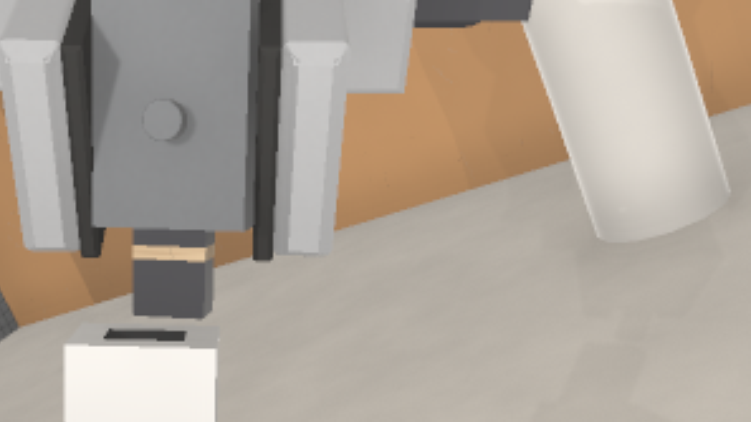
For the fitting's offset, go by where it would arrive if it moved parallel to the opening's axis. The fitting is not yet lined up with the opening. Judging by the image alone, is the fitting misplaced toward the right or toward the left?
Toward the right
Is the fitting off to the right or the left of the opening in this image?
The right
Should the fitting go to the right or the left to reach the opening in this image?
The left
